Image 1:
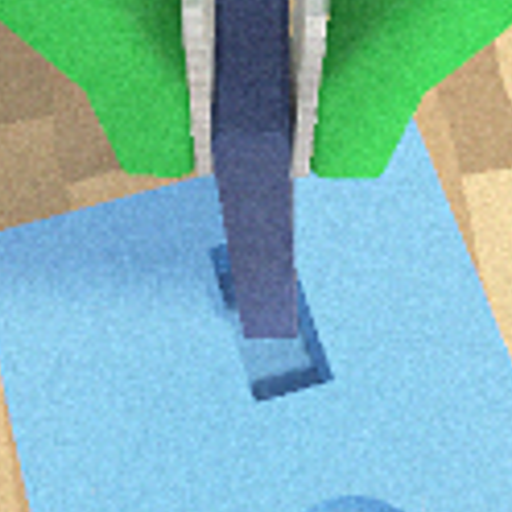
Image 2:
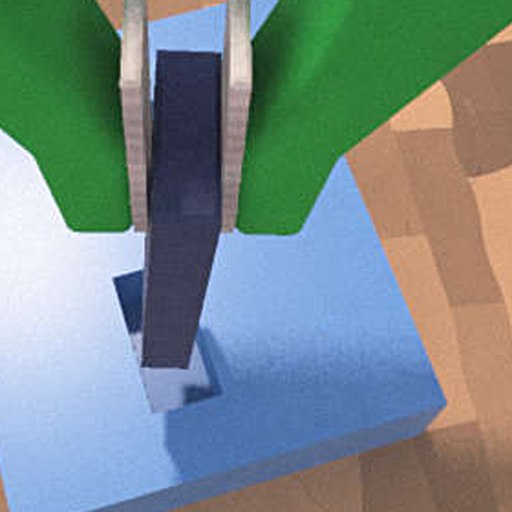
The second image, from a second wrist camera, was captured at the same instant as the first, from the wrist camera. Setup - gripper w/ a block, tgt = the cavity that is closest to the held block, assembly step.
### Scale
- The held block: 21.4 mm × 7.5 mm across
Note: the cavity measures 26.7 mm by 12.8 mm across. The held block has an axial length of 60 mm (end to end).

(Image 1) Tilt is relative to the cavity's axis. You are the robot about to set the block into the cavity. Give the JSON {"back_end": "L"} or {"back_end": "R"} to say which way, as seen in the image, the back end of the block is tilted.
{"back_end": "L"}

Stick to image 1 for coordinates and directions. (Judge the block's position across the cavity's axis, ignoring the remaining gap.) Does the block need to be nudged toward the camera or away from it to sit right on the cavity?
Toward it

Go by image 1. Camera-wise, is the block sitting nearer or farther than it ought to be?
farther

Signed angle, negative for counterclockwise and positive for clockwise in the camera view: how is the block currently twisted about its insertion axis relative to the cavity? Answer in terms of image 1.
18°

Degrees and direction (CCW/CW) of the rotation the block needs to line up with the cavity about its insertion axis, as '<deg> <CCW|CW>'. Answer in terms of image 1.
18 CCW

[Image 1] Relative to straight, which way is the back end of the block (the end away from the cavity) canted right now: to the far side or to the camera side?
Far side

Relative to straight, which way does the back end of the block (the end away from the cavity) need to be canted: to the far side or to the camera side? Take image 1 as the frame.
Camera side

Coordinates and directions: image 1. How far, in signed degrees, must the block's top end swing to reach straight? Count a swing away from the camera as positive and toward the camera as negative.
-2°
